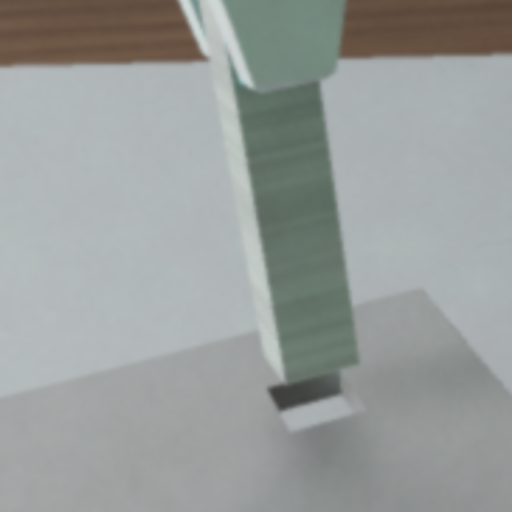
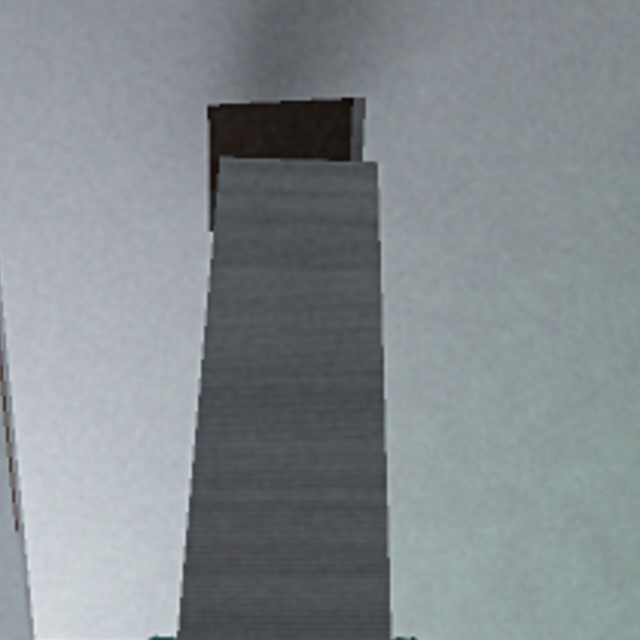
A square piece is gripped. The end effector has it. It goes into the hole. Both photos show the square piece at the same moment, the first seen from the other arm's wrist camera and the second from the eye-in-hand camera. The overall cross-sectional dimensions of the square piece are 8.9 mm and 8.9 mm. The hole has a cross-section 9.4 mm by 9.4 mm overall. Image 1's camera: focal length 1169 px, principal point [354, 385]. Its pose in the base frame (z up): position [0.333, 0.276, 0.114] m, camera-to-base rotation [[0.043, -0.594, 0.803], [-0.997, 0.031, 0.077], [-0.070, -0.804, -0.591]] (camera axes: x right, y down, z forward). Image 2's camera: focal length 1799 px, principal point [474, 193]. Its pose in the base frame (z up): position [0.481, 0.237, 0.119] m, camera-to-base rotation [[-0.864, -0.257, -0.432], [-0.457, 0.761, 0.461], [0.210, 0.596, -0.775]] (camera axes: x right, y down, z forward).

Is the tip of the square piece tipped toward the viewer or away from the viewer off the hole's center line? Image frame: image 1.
Toward
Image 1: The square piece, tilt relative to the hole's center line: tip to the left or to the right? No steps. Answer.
Right
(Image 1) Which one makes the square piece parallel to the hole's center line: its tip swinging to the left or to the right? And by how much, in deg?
Left, 2.5°
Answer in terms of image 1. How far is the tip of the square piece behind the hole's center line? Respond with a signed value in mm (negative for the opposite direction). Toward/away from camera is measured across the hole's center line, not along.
0
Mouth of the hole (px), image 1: [315, 398]
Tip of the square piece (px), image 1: [311, 359]
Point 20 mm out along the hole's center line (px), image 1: [298, 252]
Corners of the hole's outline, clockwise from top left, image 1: [266, 387], [338, 367], [366, 410], [290, 431]
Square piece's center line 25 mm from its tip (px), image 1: [277, 151]
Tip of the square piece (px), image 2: [297, 221]
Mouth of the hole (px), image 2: [286, 165]
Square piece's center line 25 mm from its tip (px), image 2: [287, 546]
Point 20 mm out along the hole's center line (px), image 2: [335, 388]
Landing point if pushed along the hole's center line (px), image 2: [284, 164]
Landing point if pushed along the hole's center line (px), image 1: [315, 398]
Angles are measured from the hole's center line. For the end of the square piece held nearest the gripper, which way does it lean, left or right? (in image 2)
left
